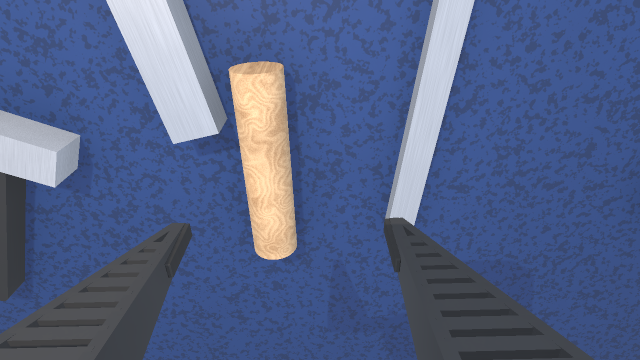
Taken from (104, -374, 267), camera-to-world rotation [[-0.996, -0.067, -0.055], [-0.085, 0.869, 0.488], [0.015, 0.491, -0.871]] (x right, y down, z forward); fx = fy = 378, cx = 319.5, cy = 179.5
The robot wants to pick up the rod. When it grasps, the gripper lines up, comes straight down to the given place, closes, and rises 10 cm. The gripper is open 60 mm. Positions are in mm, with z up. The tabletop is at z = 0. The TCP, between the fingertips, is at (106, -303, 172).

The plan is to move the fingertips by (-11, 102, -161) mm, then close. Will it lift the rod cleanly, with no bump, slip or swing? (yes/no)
no

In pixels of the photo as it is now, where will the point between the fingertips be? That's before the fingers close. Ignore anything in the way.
(307, 210)

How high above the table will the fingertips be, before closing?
11 mm

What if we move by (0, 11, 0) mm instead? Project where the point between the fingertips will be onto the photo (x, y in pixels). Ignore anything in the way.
(286, 253)

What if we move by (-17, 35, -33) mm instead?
(328, 248)

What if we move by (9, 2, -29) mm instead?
(269, 184)

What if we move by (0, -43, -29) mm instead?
(298, 65)
